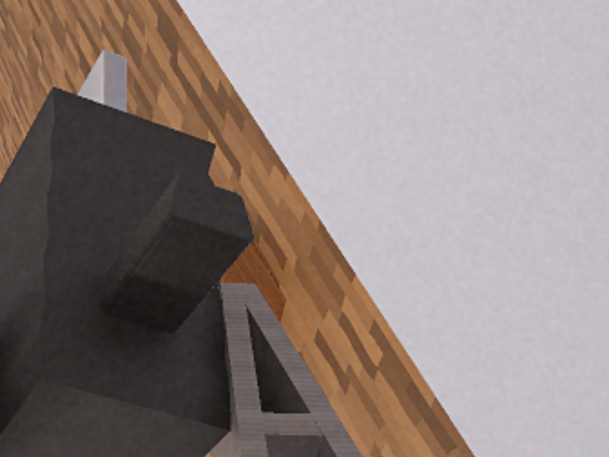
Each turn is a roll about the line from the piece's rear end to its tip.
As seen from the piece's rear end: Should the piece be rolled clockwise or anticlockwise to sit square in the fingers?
anticlockwise
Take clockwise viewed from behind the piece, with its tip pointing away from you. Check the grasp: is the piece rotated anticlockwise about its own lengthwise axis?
no
